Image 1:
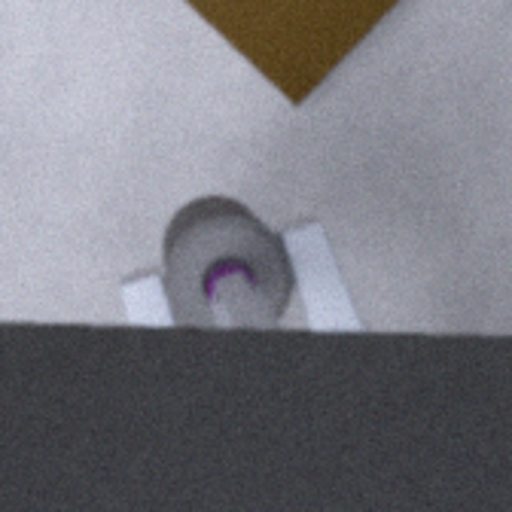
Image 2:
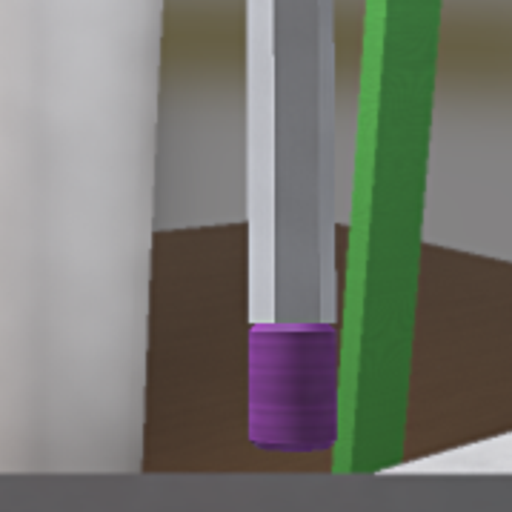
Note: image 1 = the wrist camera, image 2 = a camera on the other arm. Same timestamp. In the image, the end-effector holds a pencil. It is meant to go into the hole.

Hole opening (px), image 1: (229, 282)
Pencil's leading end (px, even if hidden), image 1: (230, 286)
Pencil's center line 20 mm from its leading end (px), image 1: (237, 300)
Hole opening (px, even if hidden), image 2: (292, 492)
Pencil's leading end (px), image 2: (292, 447)
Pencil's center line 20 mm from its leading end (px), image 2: (291, 279)
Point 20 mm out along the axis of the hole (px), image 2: (291, 324)
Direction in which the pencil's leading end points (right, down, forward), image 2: [0.00, 1.00, -0.04]
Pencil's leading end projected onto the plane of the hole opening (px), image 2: (292, 492)
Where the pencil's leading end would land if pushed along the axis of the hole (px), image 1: (229, 283)
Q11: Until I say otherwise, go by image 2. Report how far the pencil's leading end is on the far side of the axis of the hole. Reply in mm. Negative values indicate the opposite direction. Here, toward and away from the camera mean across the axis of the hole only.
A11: 0
